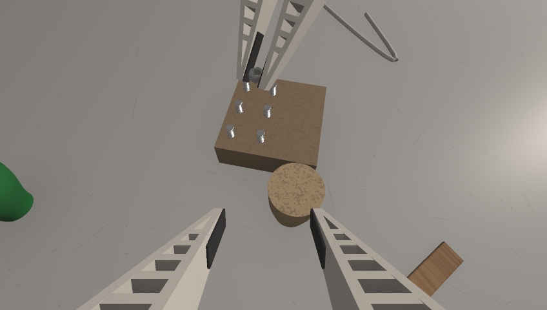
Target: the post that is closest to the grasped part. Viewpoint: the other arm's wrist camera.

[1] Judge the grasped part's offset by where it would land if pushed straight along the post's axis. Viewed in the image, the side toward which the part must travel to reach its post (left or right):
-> Right

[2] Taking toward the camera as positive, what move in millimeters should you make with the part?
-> 1.7 mm
